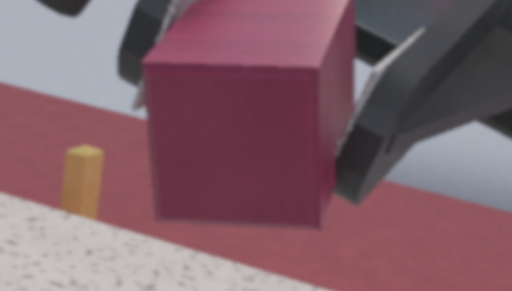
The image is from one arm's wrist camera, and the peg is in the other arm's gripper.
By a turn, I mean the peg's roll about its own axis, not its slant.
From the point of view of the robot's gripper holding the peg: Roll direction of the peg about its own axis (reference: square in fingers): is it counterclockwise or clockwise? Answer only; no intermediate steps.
Clockwise
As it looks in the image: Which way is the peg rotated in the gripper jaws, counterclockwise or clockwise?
Counterclockwise
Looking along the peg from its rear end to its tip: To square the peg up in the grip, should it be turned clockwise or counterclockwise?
Counterclockwise
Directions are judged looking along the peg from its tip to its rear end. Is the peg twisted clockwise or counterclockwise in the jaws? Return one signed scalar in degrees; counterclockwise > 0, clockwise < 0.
23
